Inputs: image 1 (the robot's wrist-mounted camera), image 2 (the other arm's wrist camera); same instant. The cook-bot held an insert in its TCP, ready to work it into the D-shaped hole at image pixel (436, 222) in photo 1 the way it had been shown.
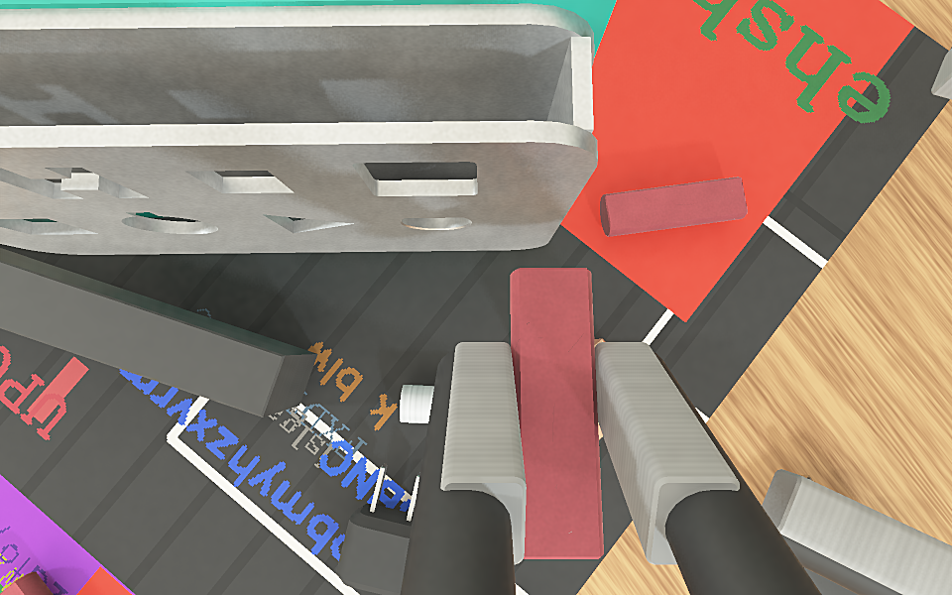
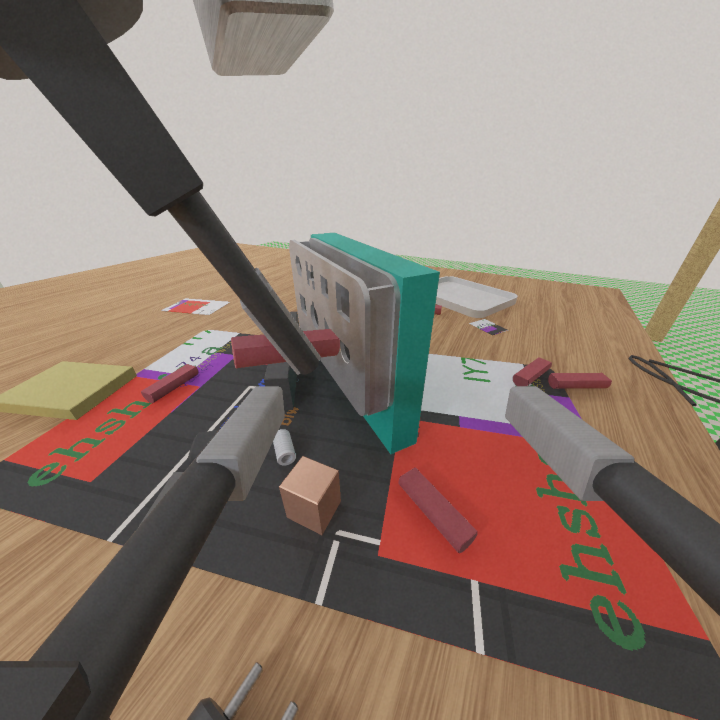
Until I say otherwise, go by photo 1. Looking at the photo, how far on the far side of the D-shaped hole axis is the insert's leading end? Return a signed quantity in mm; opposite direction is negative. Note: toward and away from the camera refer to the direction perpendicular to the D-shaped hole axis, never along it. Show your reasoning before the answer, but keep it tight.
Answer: Photo 1: leading end at (550, 273), D-shaped hole at (436, 222)
Photo 2: leading end at (334, 341), D-shaped hole at (344, 350)
Let g be the gap along the axis, d the offset away from photo 1's camera, and s the offset to the right in photo 1
s ≈ 24.0 mm
In photo 1 it looks 9.5 mm out along the axis: 0.98 g + 0.22 d - 0.02 s = 9.5
In photo 2 it looks -6.4 mm across the axis (down is positive): 0.85 d + 0.53 s = -6.4
Solving: g = 15.2 mm, d = -22.5 mm
Answer: -22.5

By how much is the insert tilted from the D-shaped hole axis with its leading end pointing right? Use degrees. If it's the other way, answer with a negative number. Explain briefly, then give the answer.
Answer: Leading end at (550, 273)
30 mm back along its center line: (554, 434)
If it were straight, that would be at (554, 432)
The difference has a component of 1.6 px left
At about 5.46 px/mm, that's 1.6 / 5.46 = 0.3 mm
Its tail end leans asin(0.3 / 30) = 1° that way, so its leading end points right
Answer: 1

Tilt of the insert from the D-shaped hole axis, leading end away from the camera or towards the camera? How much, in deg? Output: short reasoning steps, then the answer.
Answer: Leading end at (550, 273)
30 mm back along its center line: (554, 434)
If it were straight, that would be at (554, 432)
The difference has a component of 4.1 px towards the camera
At about 1.05 px/mm, that's 4.1 / 1.05 = 3.9 mm
Its tail end leans asin(3.9 / 30) = 7° that way, so its leading end points away from the camera
Answer: Away, 7°
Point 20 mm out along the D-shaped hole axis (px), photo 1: (436, 308)
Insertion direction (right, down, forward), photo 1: [-0.01, -1.00, 0.10]
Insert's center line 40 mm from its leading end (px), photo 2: (255, 349)
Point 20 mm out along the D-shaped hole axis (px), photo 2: (315, 358)
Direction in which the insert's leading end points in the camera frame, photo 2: [0.90, -0.13, 0.43]
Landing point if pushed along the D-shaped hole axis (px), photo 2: (360, 335)
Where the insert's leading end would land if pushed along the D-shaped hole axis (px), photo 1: (548, 196)
